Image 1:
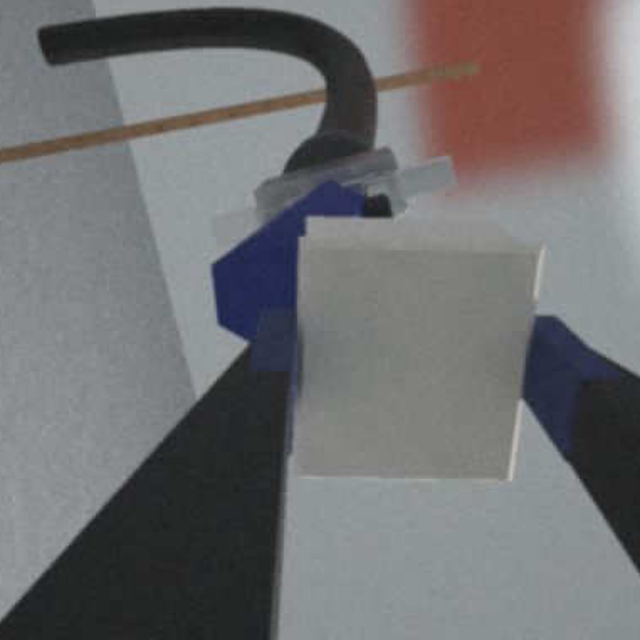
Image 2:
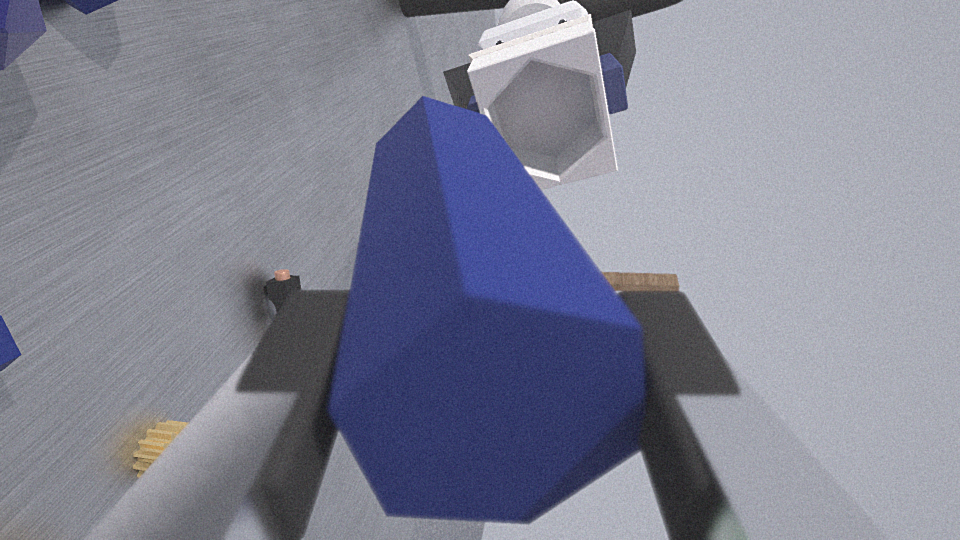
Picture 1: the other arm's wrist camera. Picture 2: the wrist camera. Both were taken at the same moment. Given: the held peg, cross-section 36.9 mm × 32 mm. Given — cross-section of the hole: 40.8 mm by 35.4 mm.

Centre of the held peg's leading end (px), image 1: (266, 296)
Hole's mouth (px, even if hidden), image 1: (392, 316)
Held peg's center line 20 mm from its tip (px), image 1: (285, 274)
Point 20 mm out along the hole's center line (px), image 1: (381, 286)
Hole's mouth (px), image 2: (546, 123)
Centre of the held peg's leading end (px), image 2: (439, 160)
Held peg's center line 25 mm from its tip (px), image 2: (446, 191)
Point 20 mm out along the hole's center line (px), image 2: (548, 143)
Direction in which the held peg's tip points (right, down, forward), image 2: [-0.14, -0.50, 0.86]
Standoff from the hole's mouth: 30.0 mm
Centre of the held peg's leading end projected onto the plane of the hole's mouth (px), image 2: (453, 128)
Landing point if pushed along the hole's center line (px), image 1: (258, 343)

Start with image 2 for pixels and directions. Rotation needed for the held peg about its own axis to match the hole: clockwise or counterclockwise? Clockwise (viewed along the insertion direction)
Counterclockwise

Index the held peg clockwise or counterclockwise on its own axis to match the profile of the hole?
Counterclockwise

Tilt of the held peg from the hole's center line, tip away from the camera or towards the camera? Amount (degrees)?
6.0 degrees away

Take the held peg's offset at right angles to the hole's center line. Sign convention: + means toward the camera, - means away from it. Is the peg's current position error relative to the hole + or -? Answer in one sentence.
The error is -.

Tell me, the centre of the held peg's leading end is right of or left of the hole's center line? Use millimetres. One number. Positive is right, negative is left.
-30.9

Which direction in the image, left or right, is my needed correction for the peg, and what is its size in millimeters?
Right, 30.9 mm
